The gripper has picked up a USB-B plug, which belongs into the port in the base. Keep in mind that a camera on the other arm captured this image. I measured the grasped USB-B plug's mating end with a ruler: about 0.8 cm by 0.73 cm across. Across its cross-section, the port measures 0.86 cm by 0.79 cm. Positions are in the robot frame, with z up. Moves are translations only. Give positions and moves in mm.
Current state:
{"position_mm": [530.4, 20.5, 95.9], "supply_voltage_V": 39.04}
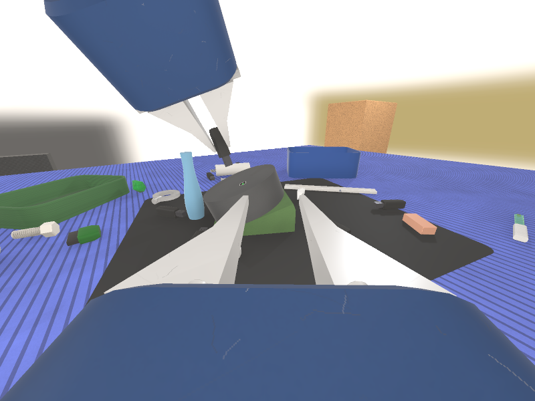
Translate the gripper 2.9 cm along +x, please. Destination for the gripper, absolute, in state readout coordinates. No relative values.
[559.4, 20.5, 95.9]
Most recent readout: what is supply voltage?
39.04 V
